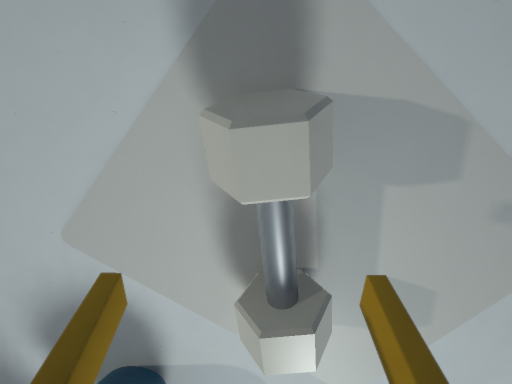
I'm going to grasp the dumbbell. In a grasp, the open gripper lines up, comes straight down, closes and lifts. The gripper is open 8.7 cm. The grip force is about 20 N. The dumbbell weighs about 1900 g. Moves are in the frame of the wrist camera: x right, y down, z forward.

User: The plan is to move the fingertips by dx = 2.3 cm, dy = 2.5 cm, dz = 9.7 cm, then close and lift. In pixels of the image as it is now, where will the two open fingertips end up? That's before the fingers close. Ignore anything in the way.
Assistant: (217, 284) and (350, 285)

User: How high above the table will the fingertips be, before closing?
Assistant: 5.2 cm

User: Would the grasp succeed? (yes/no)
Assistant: no

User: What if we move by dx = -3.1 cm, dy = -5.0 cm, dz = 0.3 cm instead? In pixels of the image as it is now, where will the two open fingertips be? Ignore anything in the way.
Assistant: (43, 152) and (277, 156)
